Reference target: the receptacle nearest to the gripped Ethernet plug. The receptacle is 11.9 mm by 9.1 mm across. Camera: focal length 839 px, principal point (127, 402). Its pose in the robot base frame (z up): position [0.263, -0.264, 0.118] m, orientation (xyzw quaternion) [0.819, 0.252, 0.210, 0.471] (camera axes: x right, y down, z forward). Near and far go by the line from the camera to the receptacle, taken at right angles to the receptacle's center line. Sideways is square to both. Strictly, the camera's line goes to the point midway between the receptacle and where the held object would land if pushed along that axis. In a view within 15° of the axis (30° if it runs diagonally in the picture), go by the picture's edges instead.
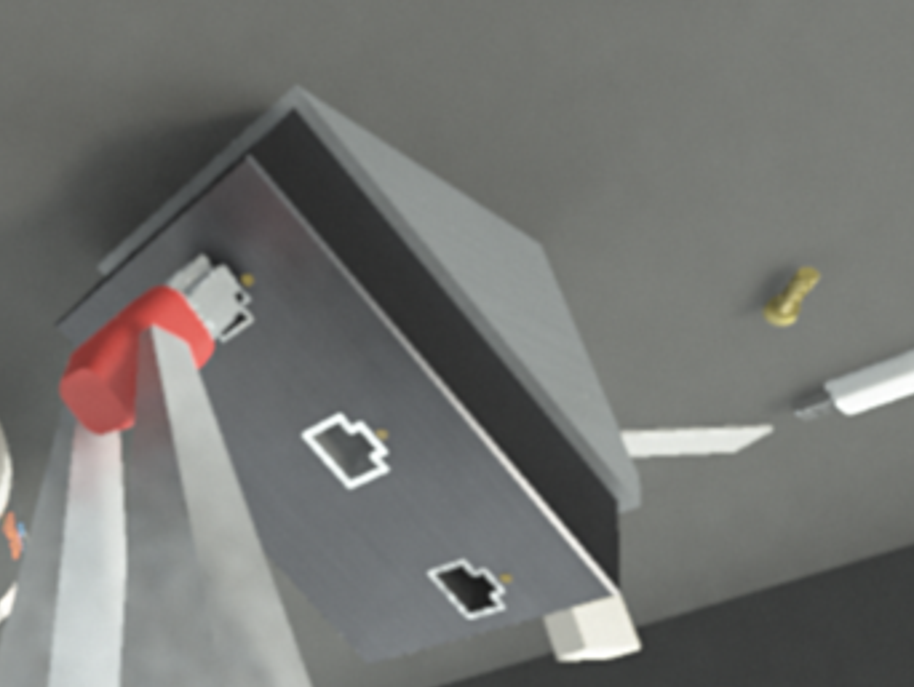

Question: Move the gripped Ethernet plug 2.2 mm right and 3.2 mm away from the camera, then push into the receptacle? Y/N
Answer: No. Tilt the gripped Ethernet plug's back end 5° right and 4° towards the camera, pivoting on its tip. Turn it 4° counterclockwise, as seen from its back end. Then make that move, and guide it straight in.
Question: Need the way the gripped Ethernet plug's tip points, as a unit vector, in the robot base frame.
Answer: [0.69, 0.08, -0.72]
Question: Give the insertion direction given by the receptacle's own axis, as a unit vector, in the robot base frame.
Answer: [0.64, 0.00, -0.77]
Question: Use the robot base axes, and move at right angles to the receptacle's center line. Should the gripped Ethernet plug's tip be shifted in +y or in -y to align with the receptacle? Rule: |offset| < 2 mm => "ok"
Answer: -y
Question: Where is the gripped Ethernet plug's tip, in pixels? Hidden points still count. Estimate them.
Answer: (210, 289)
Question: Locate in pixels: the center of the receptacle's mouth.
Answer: (214, 303)
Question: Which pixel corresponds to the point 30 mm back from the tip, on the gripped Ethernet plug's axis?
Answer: (122, 373)
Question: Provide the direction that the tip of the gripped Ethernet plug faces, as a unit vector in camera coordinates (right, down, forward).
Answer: [0.51, -0.52, 0.69]
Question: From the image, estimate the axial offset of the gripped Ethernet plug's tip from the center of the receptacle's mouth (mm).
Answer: 2.0 mm
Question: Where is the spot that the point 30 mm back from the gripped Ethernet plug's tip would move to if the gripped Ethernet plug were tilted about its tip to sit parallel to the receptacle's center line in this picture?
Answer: (140, 377)
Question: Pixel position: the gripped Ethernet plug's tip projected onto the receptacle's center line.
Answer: (211, 308)
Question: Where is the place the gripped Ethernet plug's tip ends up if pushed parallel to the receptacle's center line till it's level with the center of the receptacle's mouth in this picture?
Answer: (214, 284)
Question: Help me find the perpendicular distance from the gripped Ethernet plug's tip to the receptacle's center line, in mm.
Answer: 3.8 mm
